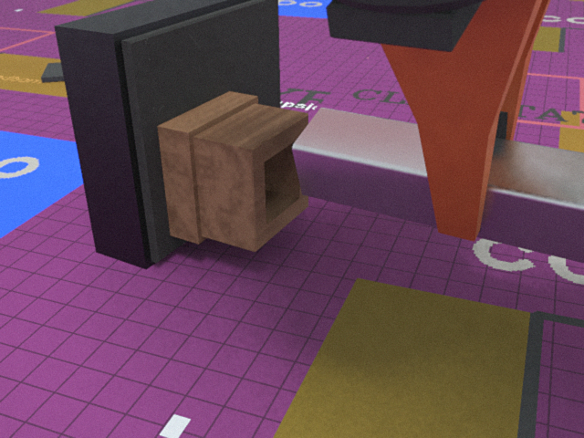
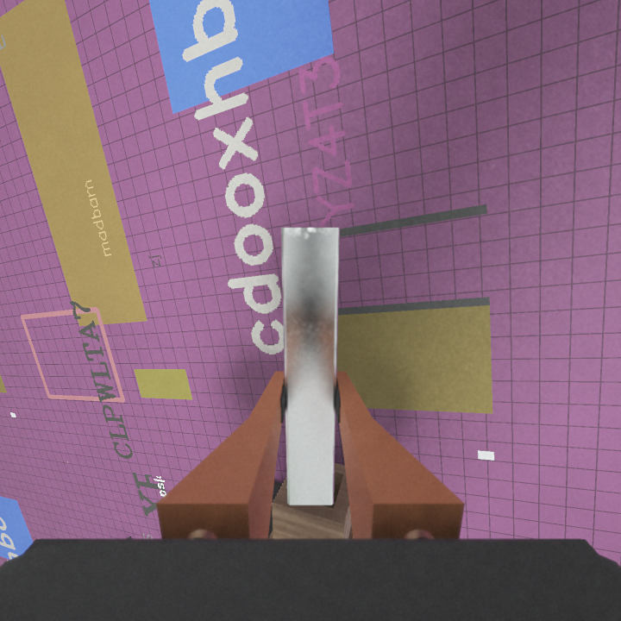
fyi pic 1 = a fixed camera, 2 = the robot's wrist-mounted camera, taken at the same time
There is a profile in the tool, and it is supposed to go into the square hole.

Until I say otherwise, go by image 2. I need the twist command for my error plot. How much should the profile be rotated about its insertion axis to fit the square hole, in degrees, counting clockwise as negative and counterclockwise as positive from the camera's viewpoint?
-19°

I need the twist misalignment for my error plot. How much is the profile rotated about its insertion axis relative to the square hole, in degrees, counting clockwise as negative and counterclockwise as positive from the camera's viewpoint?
19°

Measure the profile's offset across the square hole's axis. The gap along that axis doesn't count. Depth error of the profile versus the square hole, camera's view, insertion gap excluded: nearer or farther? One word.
nearer

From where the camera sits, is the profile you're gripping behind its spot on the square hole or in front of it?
In front

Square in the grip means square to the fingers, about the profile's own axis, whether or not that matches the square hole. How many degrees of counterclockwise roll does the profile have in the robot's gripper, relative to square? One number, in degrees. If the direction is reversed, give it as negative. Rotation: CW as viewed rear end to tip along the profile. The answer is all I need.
0
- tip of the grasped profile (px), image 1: (312, 151)
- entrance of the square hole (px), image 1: (283, 181)
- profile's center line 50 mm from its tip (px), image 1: (475, 185)
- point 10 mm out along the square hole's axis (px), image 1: (310, 187)
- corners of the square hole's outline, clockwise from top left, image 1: (264, 162), (299, 138), (299, 197), (266, 225)
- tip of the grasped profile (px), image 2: (310, 485)
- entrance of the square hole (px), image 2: (318, 484)
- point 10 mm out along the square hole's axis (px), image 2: (318, 467)
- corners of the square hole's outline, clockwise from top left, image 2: (305, 464), (343, 473), (333, 508), (289, 495)
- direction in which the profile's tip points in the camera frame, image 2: [0.00, 0.97, 0.24]
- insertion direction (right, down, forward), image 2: [0.00, 0.97, 0.24]
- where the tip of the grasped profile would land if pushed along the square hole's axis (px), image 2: (310, 505)
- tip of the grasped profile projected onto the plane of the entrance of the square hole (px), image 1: (282, 145)

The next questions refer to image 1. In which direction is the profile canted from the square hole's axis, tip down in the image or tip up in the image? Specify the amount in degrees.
0 degrees
